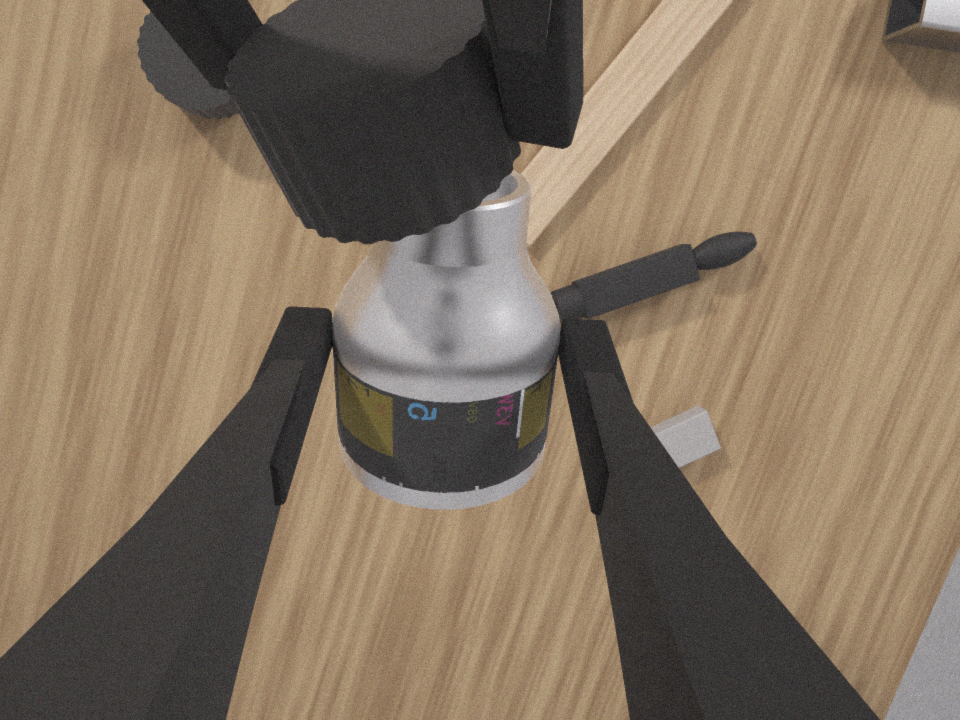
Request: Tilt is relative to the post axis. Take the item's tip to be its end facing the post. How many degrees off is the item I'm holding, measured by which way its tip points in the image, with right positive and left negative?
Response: 17°
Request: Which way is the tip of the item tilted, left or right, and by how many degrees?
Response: Right, 17 degrees
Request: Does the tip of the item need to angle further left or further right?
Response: Further left
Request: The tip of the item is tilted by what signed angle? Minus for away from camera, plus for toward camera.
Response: -18°
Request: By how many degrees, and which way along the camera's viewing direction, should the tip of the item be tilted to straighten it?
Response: 18° toward the camera
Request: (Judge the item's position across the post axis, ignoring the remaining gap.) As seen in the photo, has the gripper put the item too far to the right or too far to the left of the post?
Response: It has put it too far to the left.
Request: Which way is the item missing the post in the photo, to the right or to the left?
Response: It's missing it to the left.
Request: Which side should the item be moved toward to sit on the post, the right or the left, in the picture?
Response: right
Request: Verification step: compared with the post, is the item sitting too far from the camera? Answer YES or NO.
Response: NO
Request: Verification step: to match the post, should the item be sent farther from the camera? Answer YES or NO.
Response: YES
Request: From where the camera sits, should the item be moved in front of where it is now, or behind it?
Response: behind
